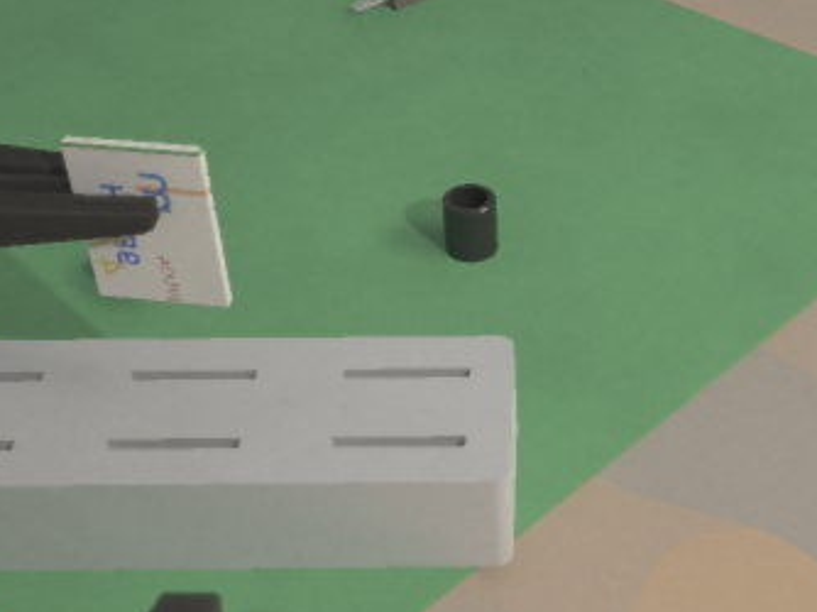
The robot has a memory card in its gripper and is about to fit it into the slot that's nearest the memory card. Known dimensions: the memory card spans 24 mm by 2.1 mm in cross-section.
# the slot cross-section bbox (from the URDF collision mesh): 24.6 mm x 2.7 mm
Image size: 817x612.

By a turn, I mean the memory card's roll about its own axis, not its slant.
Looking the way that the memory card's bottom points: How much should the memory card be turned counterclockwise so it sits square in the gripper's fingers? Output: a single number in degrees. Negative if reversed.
+6
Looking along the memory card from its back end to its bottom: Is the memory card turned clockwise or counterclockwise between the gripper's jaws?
Clockwise
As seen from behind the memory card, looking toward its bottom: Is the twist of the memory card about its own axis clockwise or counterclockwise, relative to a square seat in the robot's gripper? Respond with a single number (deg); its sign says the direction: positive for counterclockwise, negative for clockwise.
-6
